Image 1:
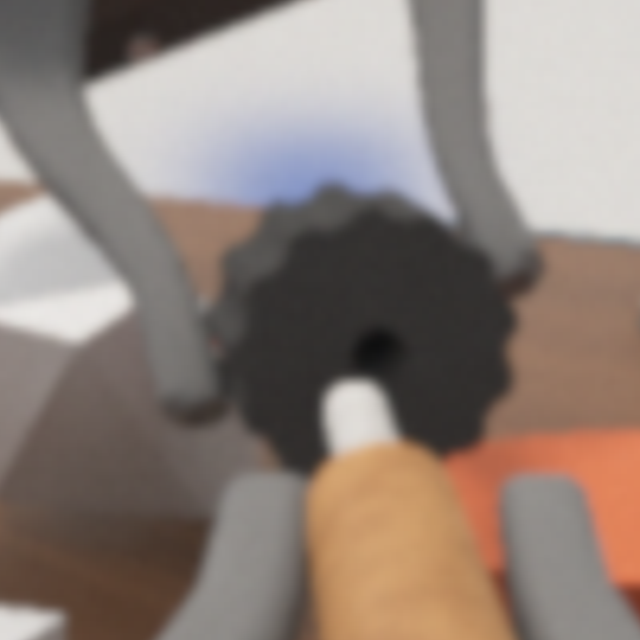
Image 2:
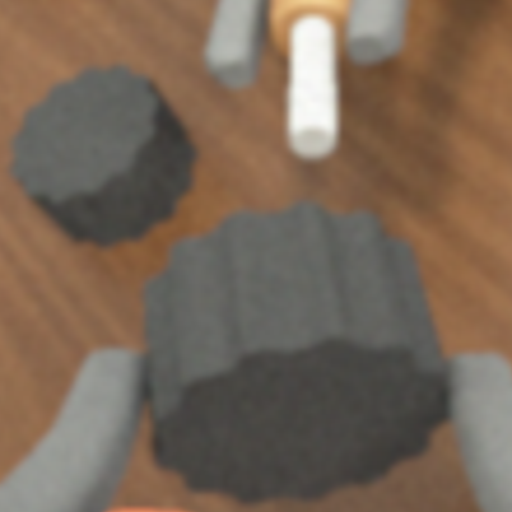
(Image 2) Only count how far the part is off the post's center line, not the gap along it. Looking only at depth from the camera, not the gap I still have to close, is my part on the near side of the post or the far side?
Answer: It's on the far side.

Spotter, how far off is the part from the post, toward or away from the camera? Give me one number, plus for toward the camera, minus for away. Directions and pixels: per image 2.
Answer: -4 mm

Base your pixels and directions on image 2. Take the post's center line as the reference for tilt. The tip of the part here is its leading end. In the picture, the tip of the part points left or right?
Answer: left

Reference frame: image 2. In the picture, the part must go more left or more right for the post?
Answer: More right
